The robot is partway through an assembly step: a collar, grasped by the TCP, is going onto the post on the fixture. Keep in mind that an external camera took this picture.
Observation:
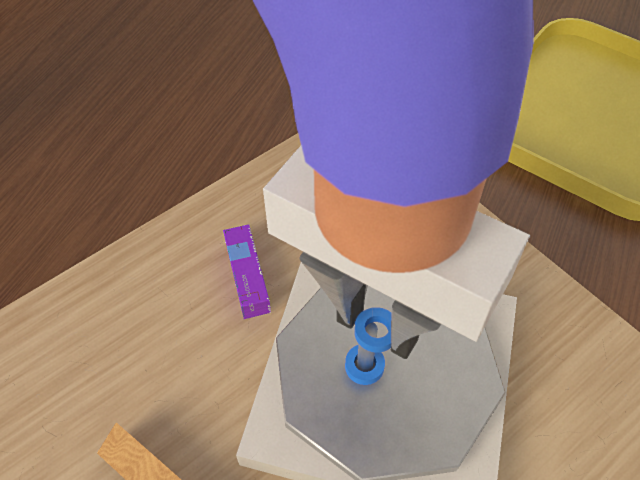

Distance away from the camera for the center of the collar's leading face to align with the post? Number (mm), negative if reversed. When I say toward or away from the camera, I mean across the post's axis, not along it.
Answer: +1.7
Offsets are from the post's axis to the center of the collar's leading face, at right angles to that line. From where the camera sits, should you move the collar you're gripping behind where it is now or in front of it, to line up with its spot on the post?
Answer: Behind
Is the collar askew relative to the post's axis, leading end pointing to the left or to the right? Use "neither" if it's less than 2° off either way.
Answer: neither
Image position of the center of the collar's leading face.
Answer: (376,332)
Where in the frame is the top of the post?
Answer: (368,328)
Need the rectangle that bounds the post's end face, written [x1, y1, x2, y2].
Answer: [360, 321, 377, 336]
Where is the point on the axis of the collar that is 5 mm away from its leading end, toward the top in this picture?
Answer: (376,328)
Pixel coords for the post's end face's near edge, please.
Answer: (367,336)
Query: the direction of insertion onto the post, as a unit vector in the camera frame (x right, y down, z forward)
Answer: [0.01, 0.58, 0.82]
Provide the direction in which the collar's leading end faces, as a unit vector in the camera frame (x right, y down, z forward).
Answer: [0.01, 0.58, 0.82]
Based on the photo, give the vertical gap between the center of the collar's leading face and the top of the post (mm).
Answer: 0.2 mm
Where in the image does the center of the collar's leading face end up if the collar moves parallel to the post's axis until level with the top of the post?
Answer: (376,332)
